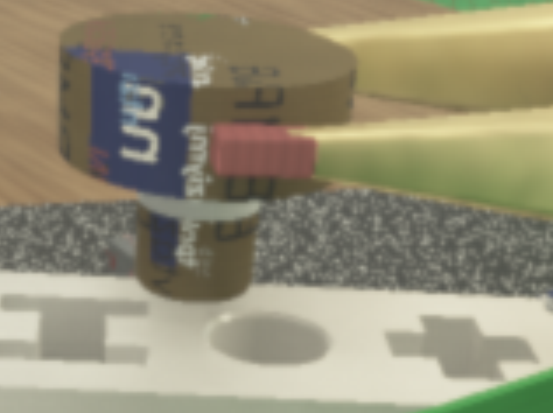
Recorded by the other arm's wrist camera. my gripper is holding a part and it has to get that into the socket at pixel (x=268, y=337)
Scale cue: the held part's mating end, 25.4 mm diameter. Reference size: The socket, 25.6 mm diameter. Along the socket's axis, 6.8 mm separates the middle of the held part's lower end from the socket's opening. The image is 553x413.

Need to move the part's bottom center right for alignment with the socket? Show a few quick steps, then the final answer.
Bottom at (193, 280), socket at (268, 337)
Gap along the axis ≈ 6.8 mm
Pushed straight in, it lands at (191, 310)
Its miss has a component of 79.5 px left
Scale that way ≈ 4.67 px/mm
Offset = 79.5 / 4.67 = 17.0 mm
So: Yes

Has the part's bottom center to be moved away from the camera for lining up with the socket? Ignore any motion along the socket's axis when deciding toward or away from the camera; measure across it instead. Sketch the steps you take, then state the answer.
Bottom at (193, 280), socket at (268, 337)
Gap along the axis ≈ 6.8 mm
Pushed straight in, it lands at (191, 310)
Its miss has a component of 20.4 px away from the camera
Scale that way ≈ 1.92 px/mm
Offset = 20.4 / 1.92 = 10.6 mm
So: No
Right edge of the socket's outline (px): (329, 342)
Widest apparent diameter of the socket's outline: 121 px
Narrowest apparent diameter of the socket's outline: 51 px
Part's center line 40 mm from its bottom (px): (206, 88)
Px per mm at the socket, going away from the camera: 2.0
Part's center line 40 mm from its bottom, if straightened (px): (206, 88)
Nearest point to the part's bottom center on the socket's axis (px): (271, 307)
